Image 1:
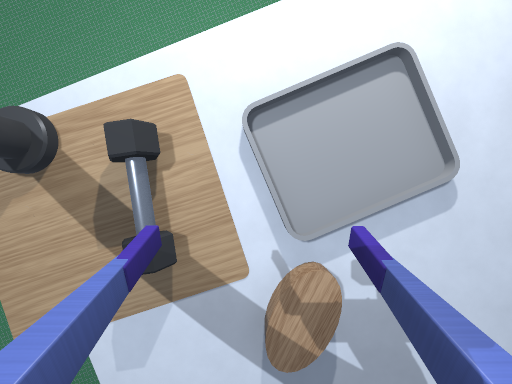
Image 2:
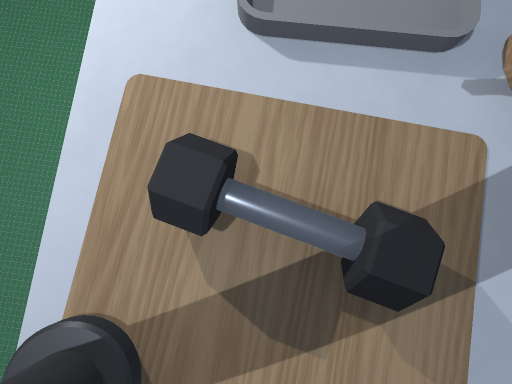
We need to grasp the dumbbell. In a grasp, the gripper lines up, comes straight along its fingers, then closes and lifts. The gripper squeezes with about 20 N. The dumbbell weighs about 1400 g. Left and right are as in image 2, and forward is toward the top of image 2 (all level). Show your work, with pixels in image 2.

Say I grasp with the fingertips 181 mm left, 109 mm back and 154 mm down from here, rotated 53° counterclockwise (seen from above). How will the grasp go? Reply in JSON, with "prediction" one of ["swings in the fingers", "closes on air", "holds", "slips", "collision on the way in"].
Open fingertips: [118, 129] and [174, 274]
Their height above the table: 44 mm
Way in: clear.
The fingers overlap it by 16 mm from their tips.
They meet a corner or a slope.
That's too steep for friction to hold.
Answer: {"prediction": "slips"}
